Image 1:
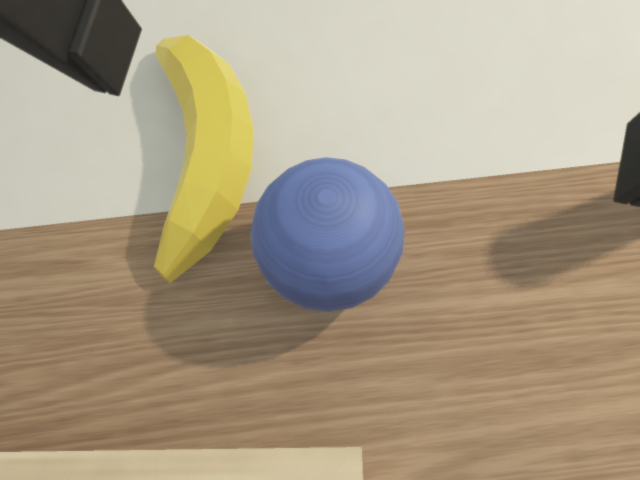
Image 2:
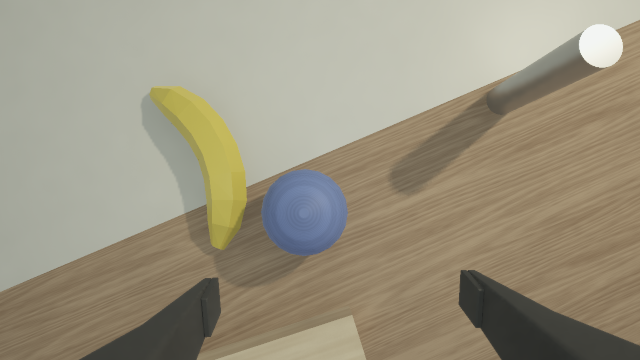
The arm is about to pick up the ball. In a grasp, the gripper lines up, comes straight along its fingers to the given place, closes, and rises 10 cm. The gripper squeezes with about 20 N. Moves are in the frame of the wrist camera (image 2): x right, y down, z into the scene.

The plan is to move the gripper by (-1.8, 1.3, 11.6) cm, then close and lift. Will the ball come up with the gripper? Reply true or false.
false
